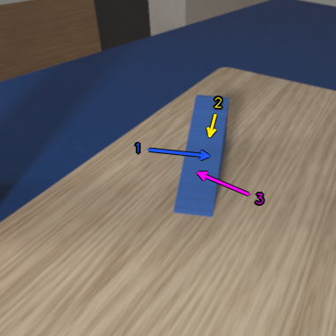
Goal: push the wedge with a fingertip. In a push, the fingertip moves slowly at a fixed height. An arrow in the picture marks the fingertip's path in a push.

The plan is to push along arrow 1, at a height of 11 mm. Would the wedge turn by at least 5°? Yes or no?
Yes
